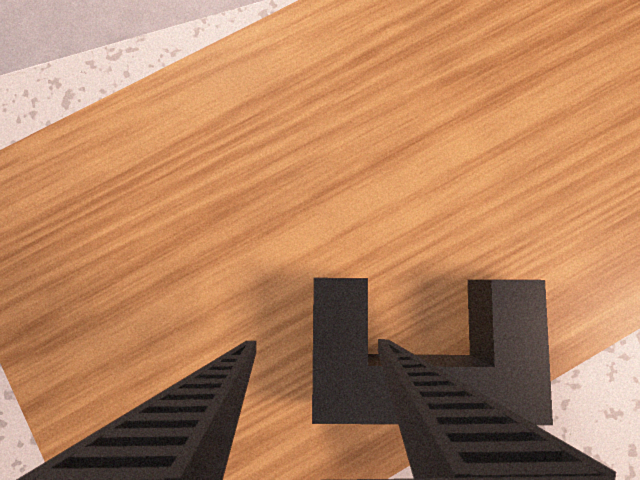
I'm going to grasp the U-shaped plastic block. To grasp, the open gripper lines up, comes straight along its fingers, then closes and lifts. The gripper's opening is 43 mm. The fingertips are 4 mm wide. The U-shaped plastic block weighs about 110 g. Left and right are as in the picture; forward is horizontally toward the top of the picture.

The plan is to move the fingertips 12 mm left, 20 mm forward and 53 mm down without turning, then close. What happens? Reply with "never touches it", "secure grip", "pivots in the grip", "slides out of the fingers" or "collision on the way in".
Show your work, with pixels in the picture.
Open fingertips: [250, 287] and [336, 286]
Their height above the table: 8 mm
Way in: a finger hits the U-shaped plastic block at [344, 303].
Answer: collision on the way in

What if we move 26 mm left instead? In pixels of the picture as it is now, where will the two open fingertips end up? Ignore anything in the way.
[183, 346] and [304, 345]

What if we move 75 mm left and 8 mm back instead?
[41, 369] and [165, 368]
